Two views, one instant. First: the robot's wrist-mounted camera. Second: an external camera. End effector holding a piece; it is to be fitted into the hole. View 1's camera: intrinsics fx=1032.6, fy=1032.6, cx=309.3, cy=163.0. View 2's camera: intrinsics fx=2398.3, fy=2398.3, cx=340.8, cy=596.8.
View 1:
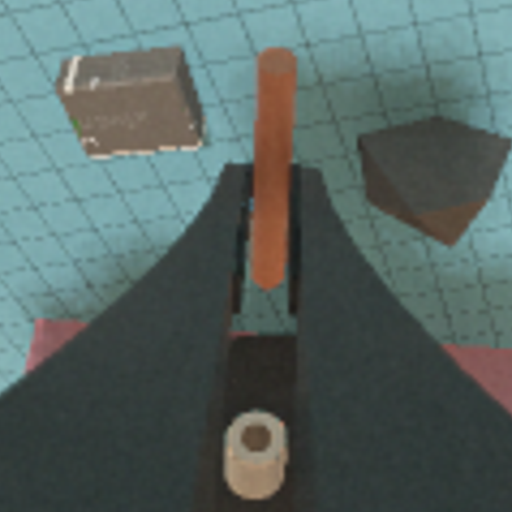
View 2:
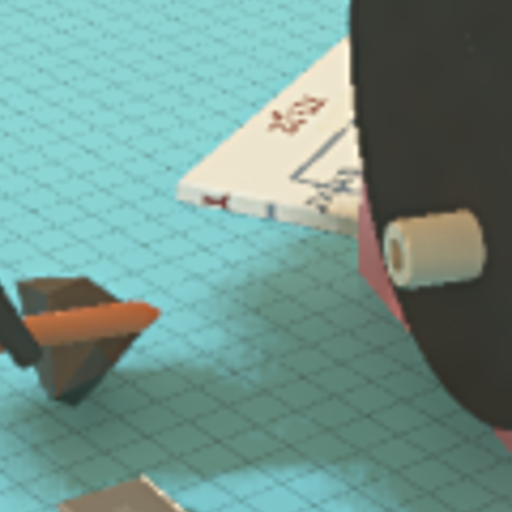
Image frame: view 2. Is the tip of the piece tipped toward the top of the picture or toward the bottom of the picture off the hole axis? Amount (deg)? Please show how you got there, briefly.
Tip at (159, 312)
10 mm back along its center line: (98, 322)
If it were straight, that would be at (98, 322)
The difference has a component of 0.2 px toward the bottom of the picture
At about 6.48 px/mm, that's 0.2 / 6.48 = 0.0 mm
Its tail end leans asin(0.0 / 10) = 0° that way
=> 0 deg
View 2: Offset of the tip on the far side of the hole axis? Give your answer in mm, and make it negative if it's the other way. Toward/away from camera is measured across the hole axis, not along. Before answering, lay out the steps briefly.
View 2: tip at (159, 312), hole at (396, 255)
View 1: tip at (267, 285), hole at (256, 437)
Let g be the gap along the axis, d the offset away from view 2's camera, and s the offset downward in view 2
s ≈ 3.5 mm
In view 2 it looks 38.0 mm out along the axis: 0.94 g + 0.35 d = 38.0
In view 1 it looks 0.4 mm across the axis (right is positive): 0.89 d - 0.46 s = 0.4
Solving: g = 39.6 mm, d = 2.3 mm
=> 2.3
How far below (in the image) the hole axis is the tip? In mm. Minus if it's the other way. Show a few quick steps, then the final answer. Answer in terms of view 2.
Tip at (159, 312), hole at (396, 255)
Gap along the axis ≈ 39.7 mm
Pushed straight in, it lands at (394, 277)
Its miss has a component of 21.7 px toward the bottom of the picture
Scale that way ≈ 6.25 px/mm
Offset = 21.7 / 6.25 = 3.5 mm
=> 3.5
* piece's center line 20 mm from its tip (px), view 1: (271, 199)
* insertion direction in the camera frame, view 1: [-0.06, 0.68, 0.73]
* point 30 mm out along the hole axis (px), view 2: (219, 281)
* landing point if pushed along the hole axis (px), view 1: (259, 416)
